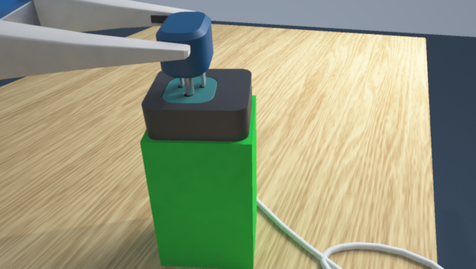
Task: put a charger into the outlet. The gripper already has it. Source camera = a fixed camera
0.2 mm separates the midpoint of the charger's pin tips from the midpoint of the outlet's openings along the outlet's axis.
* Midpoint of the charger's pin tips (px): (191,88)
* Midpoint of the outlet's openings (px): (190,89)
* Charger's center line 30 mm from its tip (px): (185,39)
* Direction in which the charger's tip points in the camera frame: [0.04, 0.81, 0.58]
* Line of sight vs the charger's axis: 61.7°
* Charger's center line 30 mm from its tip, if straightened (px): (185,39)
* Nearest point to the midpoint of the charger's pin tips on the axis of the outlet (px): (190,88)
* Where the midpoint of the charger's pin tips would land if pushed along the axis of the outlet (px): (191,89)

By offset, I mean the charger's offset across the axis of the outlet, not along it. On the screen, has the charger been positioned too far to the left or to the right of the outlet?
It has been positioned too far to the right.

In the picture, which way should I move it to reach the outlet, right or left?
left
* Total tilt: 0.0°
